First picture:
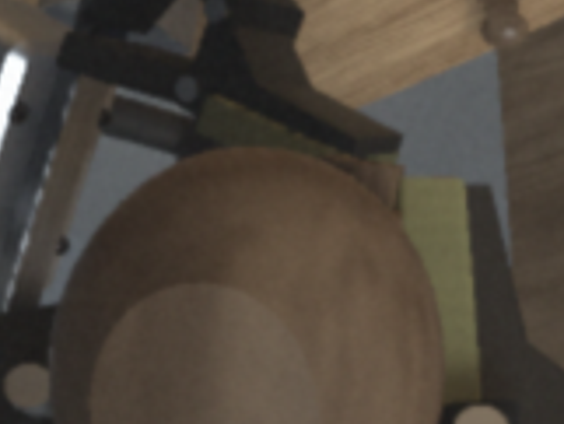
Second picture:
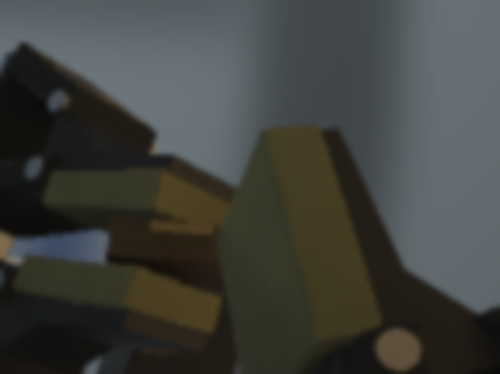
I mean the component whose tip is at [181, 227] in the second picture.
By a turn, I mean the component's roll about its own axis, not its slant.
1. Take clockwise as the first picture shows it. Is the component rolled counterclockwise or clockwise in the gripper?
clockwise
